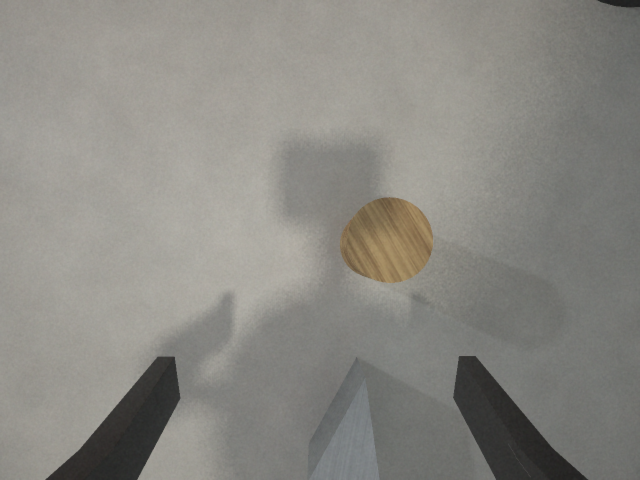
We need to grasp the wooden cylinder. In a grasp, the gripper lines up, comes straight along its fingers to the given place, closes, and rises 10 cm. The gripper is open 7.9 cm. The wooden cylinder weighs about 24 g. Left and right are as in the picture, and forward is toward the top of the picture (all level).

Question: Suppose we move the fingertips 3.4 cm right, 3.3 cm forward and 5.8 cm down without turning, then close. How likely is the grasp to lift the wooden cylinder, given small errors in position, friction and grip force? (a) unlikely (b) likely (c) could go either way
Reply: b

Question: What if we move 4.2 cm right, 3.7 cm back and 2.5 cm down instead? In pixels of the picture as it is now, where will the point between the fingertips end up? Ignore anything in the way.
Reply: [436, 460]

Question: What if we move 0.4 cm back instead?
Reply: [317, 390]

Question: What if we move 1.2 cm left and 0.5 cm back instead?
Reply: [273, 395]
